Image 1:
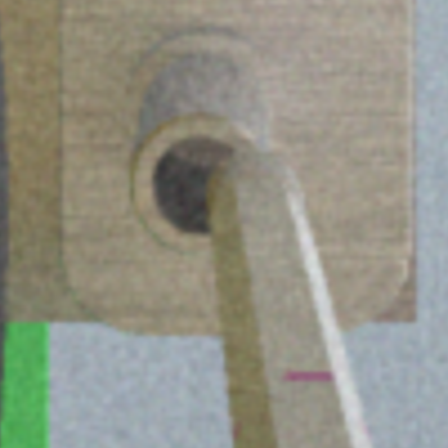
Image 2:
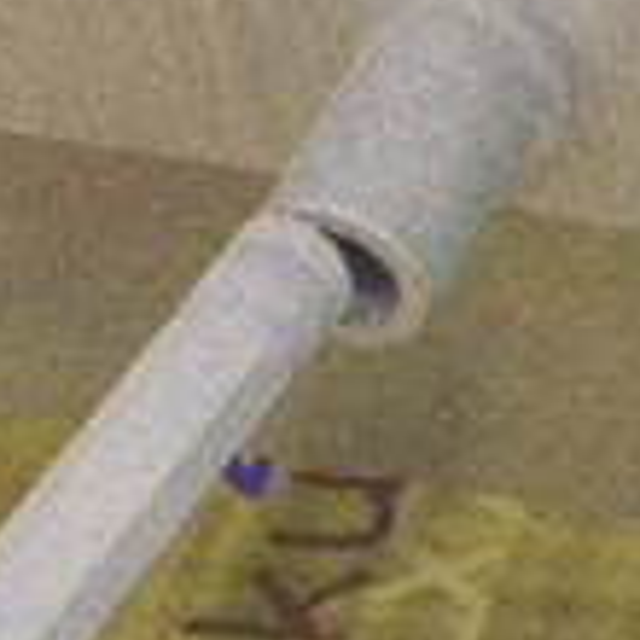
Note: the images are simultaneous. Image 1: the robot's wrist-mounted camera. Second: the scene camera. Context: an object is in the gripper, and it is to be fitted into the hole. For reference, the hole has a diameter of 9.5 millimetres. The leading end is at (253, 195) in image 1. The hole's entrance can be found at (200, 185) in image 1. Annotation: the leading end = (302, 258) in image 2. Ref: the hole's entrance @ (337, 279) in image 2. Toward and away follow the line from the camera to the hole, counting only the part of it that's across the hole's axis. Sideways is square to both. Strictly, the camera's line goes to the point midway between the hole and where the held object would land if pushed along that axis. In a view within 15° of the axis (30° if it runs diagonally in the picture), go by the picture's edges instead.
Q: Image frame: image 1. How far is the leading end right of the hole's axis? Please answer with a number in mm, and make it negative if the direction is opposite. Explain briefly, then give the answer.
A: Leading end at (253, 195), hole at (200, 185)
Gap along the axis ≈ 3.2 mm
Pushed straight in, it lands at (253, 184)
Its miss has a component of 52.3 px right
Scale that way ≈ 10.45 px/mm
Offset = 52.3 / 10.45 = 5.0 mm
Final answer: 5.0
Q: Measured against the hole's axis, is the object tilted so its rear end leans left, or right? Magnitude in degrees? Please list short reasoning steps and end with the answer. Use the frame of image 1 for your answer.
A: Leading end at (253, 195)
50 mm back along its center line: (287, 369)
If it were straight, that would be at (255, 436)
The difference has a component of 30.2 px right
At about 14.13 px/mm, that's 30.2 / 14.13 = 2.1 mm
Its rear end leans asin(2.1 / 50) = 2° that way, so its leading end points left
Final answer: right, 2°
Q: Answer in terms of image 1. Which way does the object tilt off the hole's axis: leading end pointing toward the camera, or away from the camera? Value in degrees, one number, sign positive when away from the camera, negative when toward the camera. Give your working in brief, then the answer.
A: Leading end at (253, 195)
50 mm back along its center line: (287, 369)
If it were straight, that would be at (255, 436)
The difference has a component of 66.9 px toward the camera
At about 14.13 px/mm, that's 66.9 / 14.13 = 4.7 mm
Its rear end leans asin(4.7 / 50) = 5° that way, so its leading end points away from the camera
Final answer: 5
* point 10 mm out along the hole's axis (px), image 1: (198, 222)
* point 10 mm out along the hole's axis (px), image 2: (279, 378)
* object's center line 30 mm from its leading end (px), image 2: (72, 551)
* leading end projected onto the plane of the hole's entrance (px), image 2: (321, 226)
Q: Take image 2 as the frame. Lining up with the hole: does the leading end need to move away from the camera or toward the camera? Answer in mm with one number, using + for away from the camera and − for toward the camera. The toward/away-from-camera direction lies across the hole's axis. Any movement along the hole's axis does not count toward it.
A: 4.2
